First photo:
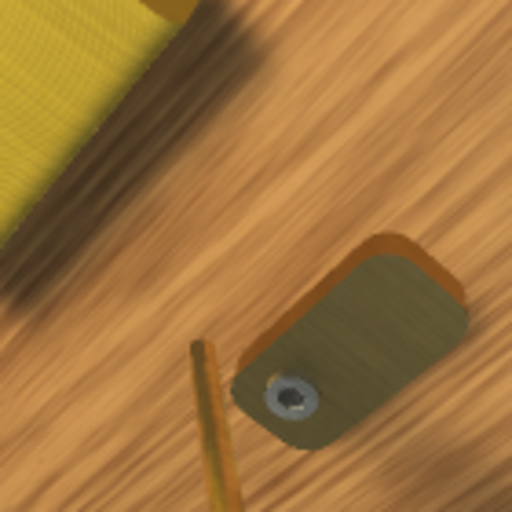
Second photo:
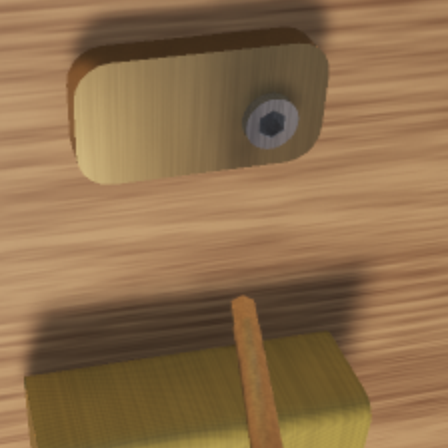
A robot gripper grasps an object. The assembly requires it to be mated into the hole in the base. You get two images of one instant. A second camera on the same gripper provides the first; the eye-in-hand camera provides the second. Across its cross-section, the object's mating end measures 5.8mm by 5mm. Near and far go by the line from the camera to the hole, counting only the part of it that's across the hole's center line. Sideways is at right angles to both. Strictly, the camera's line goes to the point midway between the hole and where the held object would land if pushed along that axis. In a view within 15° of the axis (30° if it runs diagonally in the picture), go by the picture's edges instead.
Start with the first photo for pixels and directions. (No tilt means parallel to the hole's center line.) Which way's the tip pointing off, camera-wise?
Away from the camera.
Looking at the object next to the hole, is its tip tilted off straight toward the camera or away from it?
Its tip is tilted off away from the camera.
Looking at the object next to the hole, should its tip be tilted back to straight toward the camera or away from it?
Its tip should be tilted back toward the camera.
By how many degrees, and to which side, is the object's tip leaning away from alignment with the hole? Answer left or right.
14 degrees, left
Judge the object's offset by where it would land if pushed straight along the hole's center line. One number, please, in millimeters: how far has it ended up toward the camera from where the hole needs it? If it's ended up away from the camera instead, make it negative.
+26.3 mm
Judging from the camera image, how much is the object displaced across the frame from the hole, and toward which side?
21.1 mm toward the left
